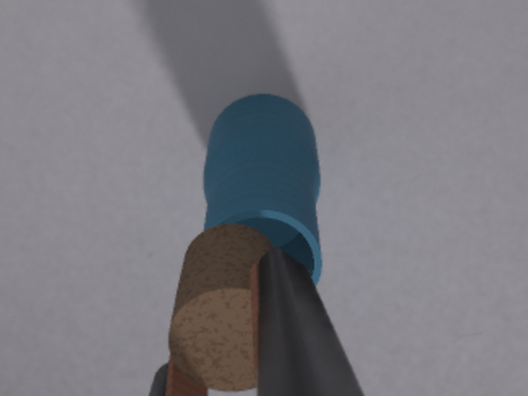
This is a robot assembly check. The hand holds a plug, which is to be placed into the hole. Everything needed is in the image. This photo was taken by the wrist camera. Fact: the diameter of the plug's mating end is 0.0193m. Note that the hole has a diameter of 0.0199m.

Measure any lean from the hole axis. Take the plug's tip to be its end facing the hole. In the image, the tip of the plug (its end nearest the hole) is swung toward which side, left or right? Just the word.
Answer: left

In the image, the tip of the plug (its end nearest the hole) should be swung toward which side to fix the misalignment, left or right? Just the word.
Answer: right

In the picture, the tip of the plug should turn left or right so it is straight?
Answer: right

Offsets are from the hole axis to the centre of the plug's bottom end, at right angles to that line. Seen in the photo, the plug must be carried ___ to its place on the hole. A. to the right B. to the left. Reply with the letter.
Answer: A

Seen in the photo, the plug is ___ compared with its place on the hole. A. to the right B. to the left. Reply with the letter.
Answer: B
